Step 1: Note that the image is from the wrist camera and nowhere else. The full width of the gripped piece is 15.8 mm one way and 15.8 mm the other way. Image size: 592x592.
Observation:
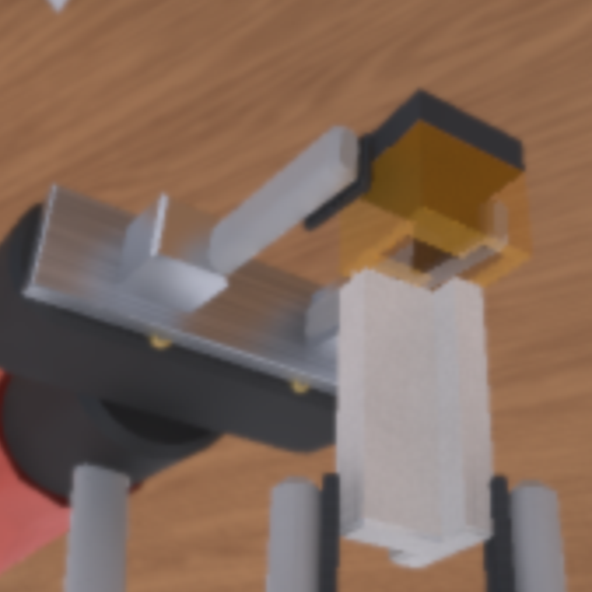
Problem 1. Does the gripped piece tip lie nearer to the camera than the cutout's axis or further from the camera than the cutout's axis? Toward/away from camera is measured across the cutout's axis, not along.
Nearer
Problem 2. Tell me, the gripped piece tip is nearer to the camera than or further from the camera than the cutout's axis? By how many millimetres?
16.5 mm nearer
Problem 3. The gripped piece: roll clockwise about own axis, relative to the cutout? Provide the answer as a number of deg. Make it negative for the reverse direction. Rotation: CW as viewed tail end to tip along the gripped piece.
-3
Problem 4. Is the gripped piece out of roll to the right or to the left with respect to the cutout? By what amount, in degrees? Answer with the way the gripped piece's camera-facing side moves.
3° left
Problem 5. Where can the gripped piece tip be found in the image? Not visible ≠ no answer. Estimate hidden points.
(400, 292)
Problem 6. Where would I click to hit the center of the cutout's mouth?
(434, 266)
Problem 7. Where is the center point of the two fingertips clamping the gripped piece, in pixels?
(412, 488)
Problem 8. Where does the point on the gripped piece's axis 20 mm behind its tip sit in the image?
(402, 423)
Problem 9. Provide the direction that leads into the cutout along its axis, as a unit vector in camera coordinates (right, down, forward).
[0.02, -0.86, 0.50]
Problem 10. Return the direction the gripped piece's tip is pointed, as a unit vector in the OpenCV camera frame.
[0.02, -0.86, 0.50]
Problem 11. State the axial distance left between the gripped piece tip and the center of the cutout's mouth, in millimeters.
15.1
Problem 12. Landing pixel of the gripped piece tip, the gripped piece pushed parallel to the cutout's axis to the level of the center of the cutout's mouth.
(399, 205)
